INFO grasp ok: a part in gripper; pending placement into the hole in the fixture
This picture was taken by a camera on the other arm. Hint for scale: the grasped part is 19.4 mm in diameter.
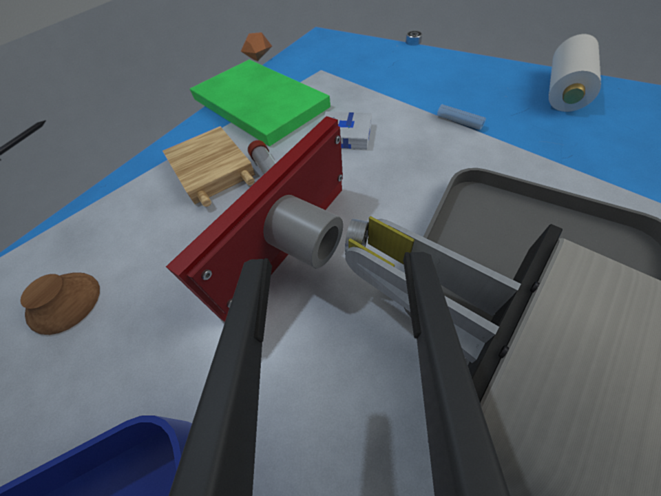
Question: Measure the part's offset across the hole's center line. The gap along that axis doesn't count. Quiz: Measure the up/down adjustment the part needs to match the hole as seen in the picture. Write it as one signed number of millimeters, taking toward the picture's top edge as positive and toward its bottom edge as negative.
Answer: -8.6 mm

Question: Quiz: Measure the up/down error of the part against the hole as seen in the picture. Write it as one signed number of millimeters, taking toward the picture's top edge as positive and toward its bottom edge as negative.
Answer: +8.6 mm

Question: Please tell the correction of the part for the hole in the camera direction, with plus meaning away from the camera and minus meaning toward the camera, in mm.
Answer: -6.7 mm

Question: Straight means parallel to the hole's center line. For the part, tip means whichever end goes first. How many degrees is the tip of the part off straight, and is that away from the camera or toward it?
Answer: 8°, toward the camera

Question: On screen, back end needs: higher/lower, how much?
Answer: Lower, 14°
